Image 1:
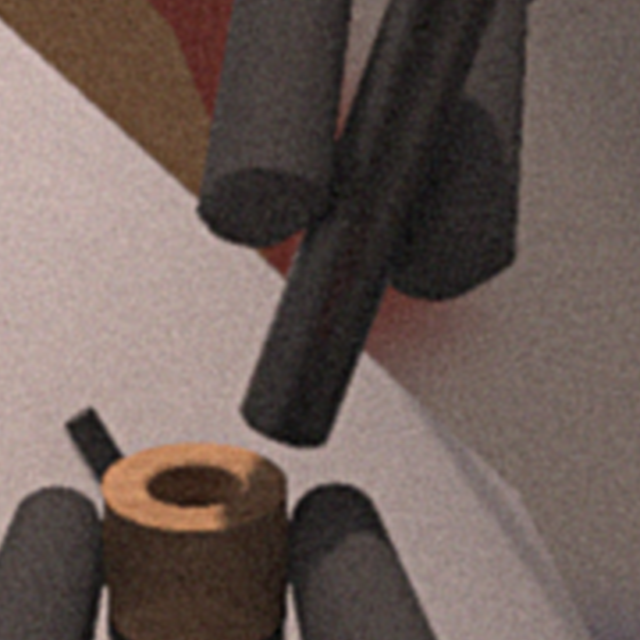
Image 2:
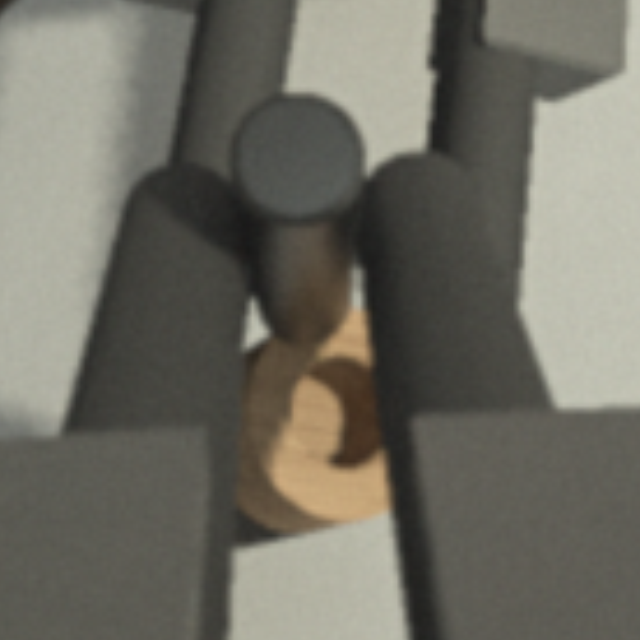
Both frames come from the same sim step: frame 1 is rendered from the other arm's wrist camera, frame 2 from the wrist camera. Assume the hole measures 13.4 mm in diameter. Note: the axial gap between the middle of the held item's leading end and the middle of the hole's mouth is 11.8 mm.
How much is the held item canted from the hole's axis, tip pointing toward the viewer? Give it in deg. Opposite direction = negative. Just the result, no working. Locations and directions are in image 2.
-18

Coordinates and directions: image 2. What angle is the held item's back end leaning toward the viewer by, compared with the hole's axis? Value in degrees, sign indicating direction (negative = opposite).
+18

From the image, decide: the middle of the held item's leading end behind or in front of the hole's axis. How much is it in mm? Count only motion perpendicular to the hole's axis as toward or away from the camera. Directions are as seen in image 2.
In front, 3 mm

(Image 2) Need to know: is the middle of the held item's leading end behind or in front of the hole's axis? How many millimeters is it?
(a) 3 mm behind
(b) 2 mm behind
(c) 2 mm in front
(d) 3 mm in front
d
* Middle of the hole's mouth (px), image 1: (195, 482)
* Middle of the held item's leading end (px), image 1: (281, 430)
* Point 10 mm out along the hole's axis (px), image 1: (194, 414)
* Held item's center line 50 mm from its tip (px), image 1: (427, 42)
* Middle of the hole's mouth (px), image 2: (344, 410)
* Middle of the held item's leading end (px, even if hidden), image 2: (303, 297)
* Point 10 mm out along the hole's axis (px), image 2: (374, 397)
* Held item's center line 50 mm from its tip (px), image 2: (298, 184)
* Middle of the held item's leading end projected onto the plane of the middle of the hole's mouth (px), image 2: (272, 317)
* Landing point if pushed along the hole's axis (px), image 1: (280, 516)
